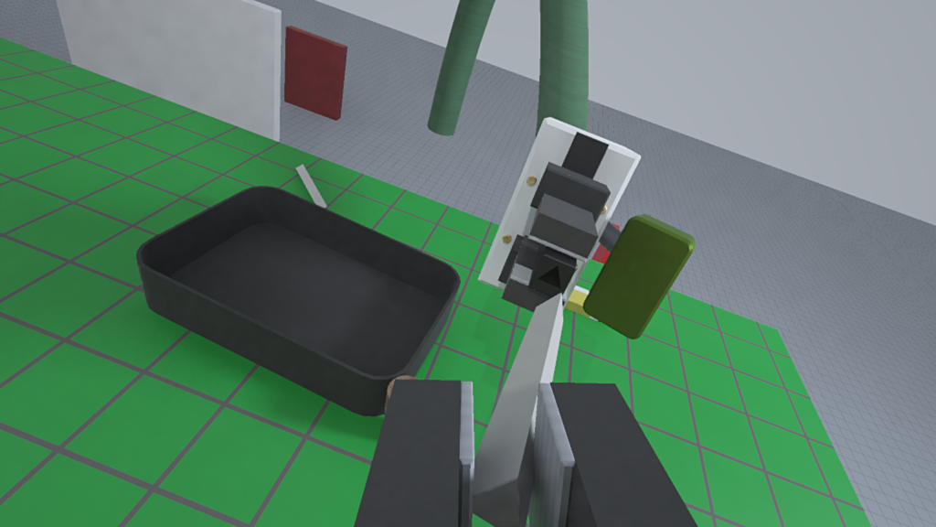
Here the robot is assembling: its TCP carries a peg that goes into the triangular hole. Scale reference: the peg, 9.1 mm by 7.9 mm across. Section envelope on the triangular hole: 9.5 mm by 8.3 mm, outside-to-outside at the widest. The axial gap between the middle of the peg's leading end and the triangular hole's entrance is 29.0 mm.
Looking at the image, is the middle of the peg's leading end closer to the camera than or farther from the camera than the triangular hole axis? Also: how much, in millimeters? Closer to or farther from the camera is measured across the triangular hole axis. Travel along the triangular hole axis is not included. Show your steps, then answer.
Leading end at [553, 306], triangular hole at [551, 277]
Gap along the axis ≈ 29.0 mm
Pushed straight in, it lands at [558, 269]
Its miss has a component of 9.4 px closer to the camera
Scale that way ≈ 2.5 px/mm
Offset = 9.4 / 2.5 = 3.8 mm
So: closer, 3.8 mm
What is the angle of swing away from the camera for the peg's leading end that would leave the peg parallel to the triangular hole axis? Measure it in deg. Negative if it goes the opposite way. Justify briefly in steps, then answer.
Leading end at [553, 306]
50 mm back along its center line: [534, 376]
If it were straight, that would be at [538, 422]
The difference has a component of 40.1 px closer to the camera
At about 3.96 px/mm, that's 40.1 / 3.96 = 10.1 mm
Its back end leans asin(10.1 / 50) = 12° that way, so its leading end points farther from the camera
So: -12
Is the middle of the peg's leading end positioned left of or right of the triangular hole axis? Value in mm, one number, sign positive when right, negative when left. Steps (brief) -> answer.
Leading end at [553, 306], triangular hole at [551, 277]
Gap along the axis ≈ 29.0 mm
Pushed straight in, it lands at [558, 269]
Its miss has a component of 5.3 px right
Scale that way ≈ 2.79 px/mm
Offset = 5.3 / 2.79 = 1.9 mm
So: +1.9
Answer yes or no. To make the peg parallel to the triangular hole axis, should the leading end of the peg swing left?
yes
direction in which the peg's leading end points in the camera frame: [0.26, -0.19, 0.95]
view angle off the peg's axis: 17°
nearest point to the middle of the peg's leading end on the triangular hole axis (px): [545, 316]
